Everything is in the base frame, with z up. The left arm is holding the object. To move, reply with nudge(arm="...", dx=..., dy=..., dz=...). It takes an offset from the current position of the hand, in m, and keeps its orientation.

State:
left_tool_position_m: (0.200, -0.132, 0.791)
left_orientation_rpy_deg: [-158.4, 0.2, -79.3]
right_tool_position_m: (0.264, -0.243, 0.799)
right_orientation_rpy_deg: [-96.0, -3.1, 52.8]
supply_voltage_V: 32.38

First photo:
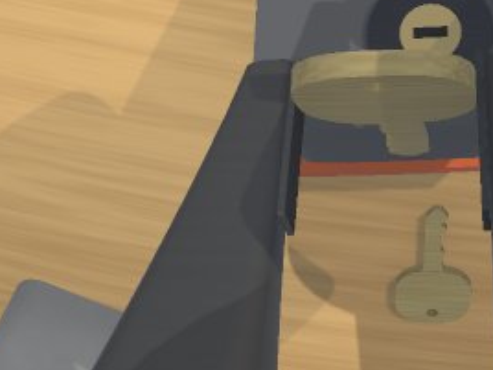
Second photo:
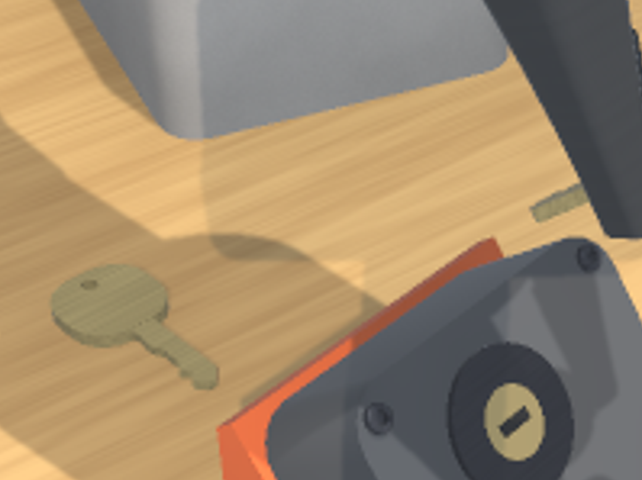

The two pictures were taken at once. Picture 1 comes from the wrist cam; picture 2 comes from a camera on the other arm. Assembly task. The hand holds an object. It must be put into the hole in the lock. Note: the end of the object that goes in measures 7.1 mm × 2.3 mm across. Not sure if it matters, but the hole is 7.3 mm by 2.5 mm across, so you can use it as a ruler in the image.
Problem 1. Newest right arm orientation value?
[-96.0, -3.1, 52.8]

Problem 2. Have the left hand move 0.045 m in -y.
nudge(arm="left", dx=0.000, dy=-0.045, dz=0.000)
